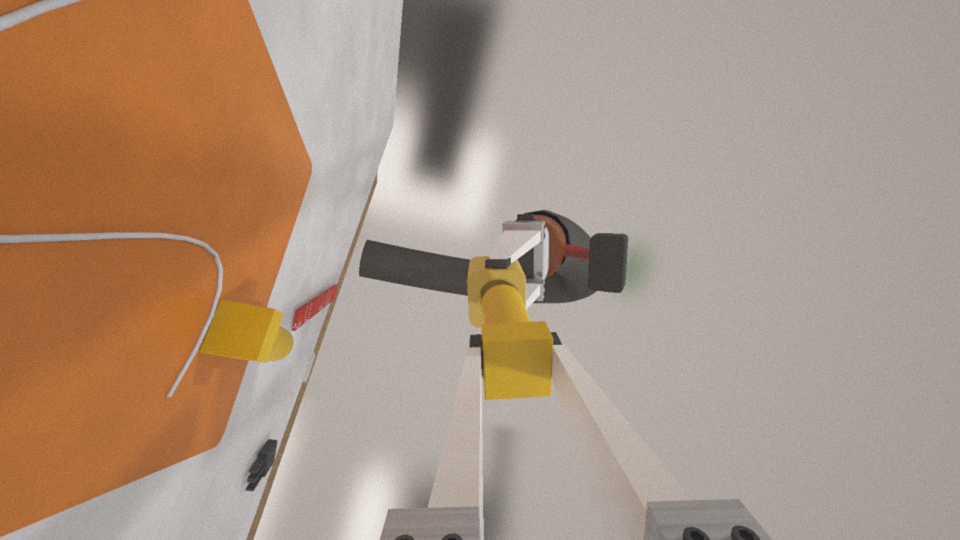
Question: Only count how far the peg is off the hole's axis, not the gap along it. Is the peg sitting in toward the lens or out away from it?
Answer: in
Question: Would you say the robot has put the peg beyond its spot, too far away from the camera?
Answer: No
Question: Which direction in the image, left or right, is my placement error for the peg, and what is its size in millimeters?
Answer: Right, 2.0 mm
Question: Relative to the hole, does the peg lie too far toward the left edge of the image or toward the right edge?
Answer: It lies too far toward the right edge.
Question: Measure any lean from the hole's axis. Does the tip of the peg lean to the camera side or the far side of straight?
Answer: It leans to the camera side, by 6.0°.
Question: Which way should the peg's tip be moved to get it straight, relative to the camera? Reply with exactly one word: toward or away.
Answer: away
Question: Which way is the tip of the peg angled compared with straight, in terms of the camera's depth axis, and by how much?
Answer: Toward the camera, 6.0°
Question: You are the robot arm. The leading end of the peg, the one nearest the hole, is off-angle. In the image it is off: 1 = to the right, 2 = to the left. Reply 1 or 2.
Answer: 2
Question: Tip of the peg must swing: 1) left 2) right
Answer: 2
